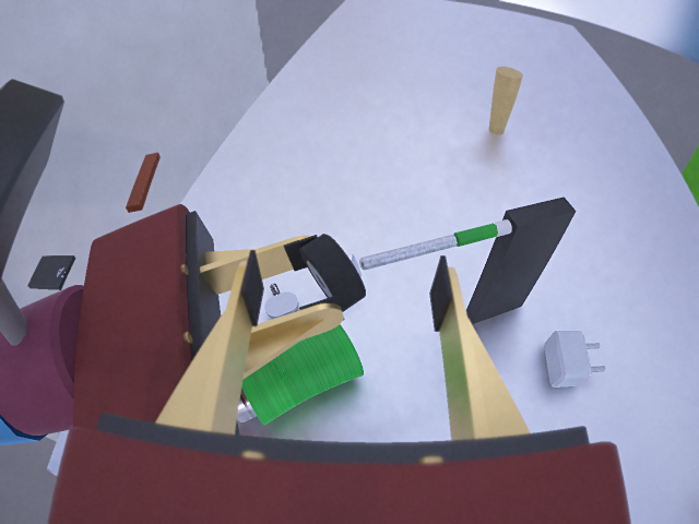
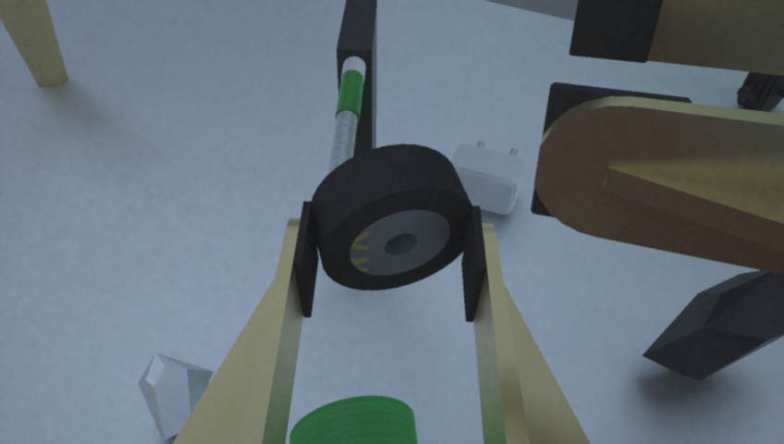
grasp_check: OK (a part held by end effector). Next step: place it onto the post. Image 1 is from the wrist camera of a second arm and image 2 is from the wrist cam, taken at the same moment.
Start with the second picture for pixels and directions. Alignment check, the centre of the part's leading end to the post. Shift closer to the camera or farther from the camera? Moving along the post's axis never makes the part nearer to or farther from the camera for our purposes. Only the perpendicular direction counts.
farther
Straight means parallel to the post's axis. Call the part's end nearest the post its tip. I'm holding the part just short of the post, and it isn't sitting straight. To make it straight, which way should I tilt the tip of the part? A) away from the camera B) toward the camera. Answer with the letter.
A
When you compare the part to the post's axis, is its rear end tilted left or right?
right
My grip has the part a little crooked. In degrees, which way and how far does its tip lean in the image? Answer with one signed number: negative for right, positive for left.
18°
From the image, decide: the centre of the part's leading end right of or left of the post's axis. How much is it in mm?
11.1 mm right
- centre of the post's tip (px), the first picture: (360, 264)
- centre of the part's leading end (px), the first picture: (344, 264)
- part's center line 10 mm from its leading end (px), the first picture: (325, 277)
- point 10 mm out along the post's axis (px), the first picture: (340, 269)
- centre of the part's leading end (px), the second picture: (384, 197)
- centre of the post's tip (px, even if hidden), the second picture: (331, 231)
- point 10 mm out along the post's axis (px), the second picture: (327, 261)
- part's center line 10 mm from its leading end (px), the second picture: (397, 235)
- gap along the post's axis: 10.9 mm
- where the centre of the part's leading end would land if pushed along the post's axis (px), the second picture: (385, 166)
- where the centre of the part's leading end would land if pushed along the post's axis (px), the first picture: (369, 258)
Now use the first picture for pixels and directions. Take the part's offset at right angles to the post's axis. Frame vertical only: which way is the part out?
Toward the top
